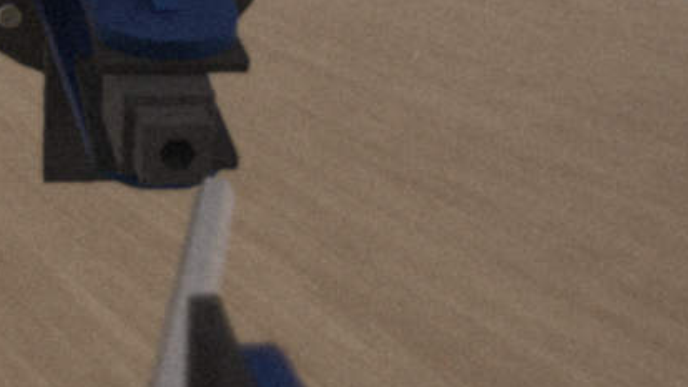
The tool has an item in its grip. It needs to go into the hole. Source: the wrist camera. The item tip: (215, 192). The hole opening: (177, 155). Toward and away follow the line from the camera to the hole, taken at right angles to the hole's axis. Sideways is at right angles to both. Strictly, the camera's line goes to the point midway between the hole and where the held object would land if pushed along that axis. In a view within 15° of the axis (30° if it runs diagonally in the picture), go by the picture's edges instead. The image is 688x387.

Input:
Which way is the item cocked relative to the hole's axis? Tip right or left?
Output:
Right
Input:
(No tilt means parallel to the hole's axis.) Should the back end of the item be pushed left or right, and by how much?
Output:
Right, 16°
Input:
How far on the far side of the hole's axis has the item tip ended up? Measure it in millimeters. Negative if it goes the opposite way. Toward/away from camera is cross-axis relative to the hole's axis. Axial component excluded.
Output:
-1
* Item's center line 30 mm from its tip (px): (179, 366)
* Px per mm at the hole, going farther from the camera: 8.0
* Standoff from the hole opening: 12 mm
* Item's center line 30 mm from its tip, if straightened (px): (303, 373)
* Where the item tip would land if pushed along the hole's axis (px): (192, 143)
